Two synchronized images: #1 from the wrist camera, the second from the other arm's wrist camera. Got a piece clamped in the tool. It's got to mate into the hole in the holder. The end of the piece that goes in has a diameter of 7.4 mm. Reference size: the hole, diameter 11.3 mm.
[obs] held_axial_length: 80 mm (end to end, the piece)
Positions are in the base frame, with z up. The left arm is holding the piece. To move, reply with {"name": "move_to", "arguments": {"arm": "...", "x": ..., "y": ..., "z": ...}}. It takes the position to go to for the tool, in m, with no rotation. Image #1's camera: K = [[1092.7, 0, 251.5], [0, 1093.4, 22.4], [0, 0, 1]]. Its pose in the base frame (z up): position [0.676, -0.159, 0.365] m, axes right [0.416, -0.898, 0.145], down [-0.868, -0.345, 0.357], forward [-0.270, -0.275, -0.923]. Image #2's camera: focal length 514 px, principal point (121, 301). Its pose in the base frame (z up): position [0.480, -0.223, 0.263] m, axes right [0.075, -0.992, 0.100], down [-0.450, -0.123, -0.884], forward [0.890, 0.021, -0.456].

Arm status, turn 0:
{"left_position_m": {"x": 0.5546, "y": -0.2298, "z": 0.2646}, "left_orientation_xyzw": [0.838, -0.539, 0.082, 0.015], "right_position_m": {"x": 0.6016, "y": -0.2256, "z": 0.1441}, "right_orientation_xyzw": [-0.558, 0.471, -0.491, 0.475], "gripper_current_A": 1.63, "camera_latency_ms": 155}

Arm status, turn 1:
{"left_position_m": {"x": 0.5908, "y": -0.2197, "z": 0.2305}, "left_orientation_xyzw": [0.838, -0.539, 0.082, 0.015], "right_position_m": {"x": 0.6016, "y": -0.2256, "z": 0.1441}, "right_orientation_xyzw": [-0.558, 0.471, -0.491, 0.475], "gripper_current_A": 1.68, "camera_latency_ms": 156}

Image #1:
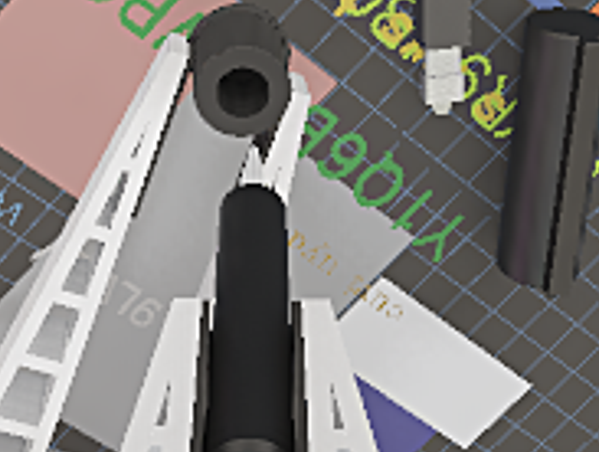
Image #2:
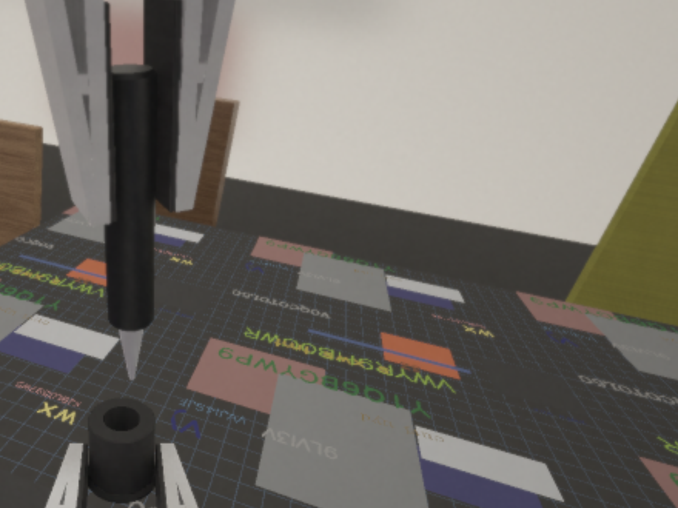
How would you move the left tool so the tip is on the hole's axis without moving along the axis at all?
{"name": "move_to", "arguments": {"arm": "left", "x": 0.5941, "y": -0.2166, "z": 0.2303}}
